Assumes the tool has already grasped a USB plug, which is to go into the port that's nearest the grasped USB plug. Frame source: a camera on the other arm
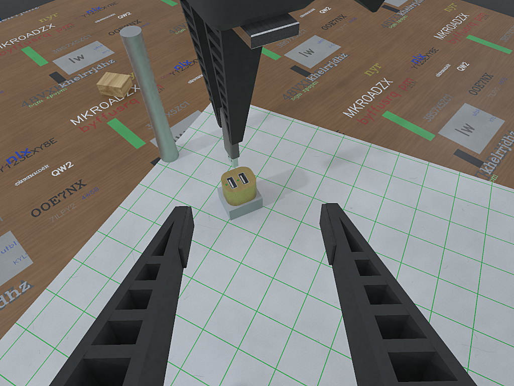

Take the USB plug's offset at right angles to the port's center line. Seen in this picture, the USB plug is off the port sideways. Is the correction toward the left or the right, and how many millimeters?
Toward the left, 2.9 mm

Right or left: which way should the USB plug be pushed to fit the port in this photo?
It should be pushed to the left.

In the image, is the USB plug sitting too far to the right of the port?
Yes
